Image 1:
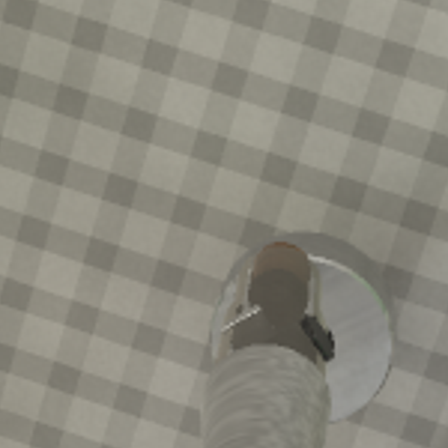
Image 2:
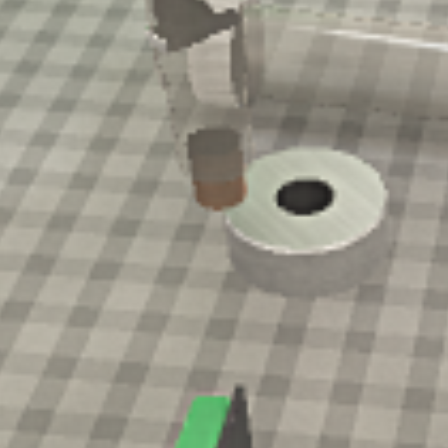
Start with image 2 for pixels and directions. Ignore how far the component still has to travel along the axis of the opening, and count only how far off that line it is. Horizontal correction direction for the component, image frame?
right
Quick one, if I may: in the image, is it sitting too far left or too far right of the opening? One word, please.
left
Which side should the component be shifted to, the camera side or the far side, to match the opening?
The far side, 1.9 mm.
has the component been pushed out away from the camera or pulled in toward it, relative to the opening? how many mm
pulled in toward the camera, 1.9 mm
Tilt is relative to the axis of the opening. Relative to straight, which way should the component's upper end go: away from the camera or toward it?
Its upper end should go toward the camera.
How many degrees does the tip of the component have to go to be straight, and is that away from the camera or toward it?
3°, away from the camera
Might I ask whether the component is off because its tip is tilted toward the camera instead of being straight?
Yes
